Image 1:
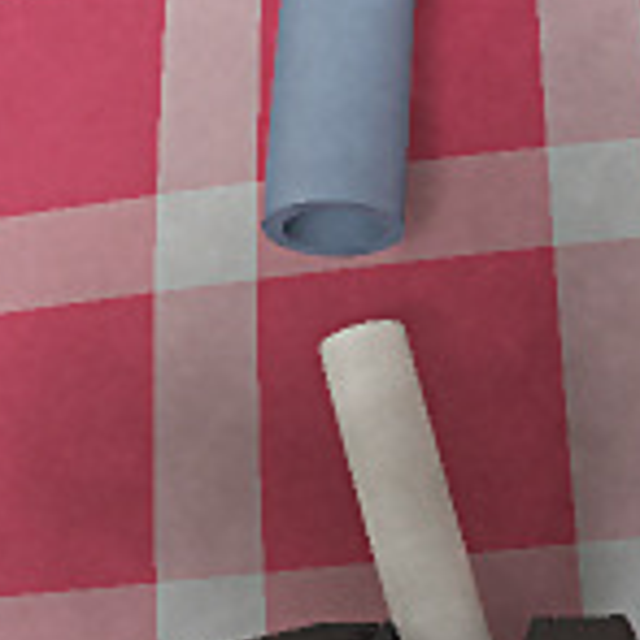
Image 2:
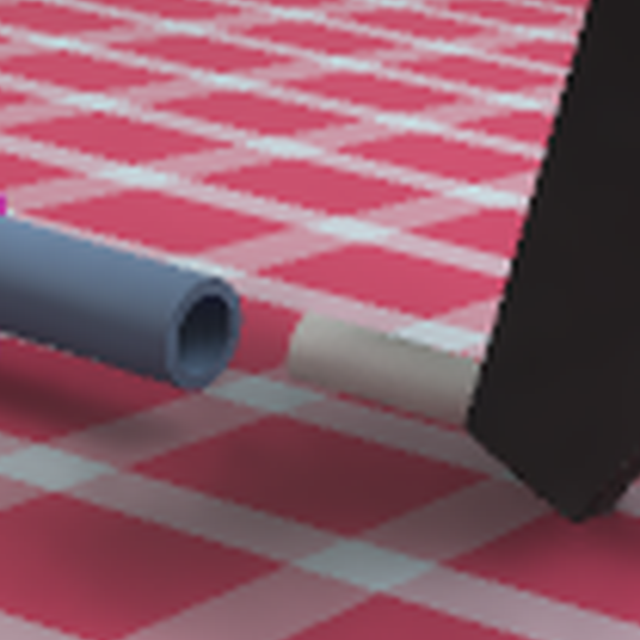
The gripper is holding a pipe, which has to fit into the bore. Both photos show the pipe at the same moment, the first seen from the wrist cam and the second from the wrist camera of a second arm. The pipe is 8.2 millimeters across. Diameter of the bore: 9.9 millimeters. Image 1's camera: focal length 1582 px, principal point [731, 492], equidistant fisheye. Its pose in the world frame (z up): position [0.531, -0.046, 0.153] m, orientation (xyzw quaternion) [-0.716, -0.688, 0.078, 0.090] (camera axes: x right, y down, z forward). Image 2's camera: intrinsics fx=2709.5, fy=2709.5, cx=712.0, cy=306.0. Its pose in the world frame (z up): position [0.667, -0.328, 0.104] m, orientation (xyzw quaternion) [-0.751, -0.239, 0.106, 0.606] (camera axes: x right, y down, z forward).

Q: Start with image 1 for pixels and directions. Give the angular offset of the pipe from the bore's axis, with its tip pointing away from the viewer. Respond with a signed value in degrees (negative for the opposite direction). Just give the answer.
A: -1

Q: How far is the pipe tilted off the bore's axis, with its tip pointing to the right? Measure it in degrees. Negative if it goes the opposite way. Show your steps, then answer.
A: Tip at [361, 337]
20 mm back along its center line: [416, 540]
If it were straight, that would be at [357, 546]
The difference has a component of 59.0 px to the right
At about 10.98 px/mm, that's 59.0 / 10.98 = 5.4 mm
Its rear end leans asin(5.4 / 20) = 16° that way, so its tip points to the left
Answer: -16
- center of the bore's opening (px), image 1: [333, 229]
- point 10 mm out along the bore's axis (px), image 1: [329, 326]
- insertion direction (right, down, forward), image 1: [-0.04, -0.97, 0.24]
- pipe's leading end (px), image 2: [301, 344]
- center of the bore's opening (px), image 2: [204, 334]
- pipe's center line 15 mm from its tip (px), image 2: [418, 378]
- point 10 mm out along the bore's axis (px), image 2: [270, 354]
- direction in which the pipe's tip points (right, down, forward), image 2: [-0.95, -0.27, 0.19]
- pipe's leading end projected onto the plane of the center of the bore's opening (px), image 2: [223, 321]
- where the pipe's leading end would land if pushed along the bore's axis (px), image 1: [366, 223]

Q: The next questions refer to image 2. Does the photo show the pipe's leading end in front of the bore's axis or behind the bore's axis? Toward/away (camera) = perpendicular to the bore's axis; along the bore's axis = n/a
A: behind

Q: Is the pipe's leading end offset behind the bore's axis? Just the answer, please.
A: yes
